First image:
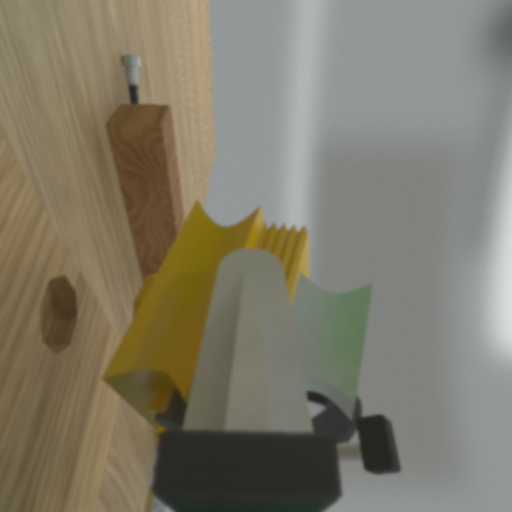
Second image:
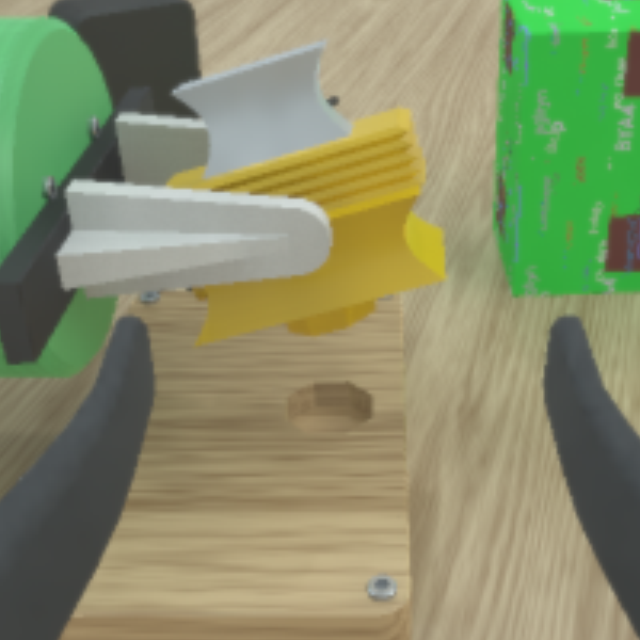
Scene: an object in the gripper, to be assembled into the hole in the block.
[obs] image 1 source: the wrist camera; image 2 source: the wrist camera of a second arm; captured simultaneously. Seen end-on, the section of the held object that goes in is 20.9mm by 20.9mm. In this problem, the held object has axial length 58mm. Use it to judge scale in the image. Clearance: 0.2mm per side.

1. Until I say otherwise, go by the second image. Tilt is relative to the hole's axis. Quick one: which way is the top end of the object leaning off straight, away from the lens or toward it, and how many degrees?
Away from the lens, 10°
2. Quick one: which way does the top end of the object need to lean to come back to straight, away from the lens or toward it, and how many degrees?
Toward the lens, 10°
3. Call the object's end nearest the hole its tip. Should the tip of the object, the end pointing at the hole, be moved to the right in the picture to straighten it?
No
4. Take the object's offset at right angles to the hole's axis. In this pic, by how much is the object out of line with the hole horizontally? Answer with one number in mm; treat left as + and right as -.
-2.5 mm
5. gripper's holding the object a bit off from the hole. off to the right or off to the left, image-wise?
to the right
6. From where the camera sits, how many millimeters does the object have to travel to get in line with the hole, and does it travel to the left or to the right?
2.5 mm, to the left
